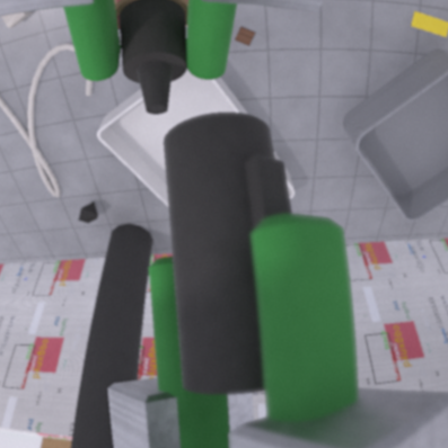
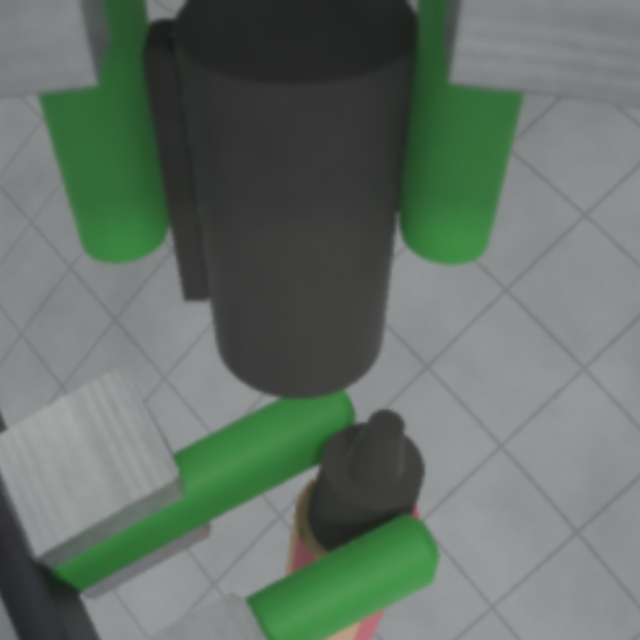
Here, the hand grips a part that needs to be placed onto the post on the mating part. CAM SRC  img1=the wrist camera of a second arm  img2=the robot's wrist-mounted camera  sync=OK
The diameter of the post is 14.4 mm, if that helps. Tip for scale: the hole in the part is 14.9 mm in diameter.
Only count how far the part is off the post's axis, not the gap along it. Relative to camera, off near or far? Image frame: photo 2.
Far
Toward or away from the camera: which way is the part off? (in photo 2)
Away from the camera
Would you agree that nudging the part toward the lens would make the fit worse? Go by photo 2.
No
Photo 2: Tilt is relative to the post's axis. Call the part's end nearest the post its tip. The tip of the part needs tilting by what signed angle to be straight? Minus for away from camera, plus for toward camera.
+2.0°
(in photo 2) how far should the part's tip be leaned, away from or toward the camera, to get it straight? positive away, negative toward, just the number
-2.0°
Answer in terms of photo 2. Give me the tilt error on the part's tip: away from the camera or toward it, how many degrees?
Away from the camera, 2.0°
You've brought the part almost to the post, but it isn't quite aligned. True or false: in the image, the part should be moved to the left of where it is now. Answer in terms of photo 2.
False
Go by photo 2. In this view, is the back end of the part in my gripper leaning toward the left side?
Yes
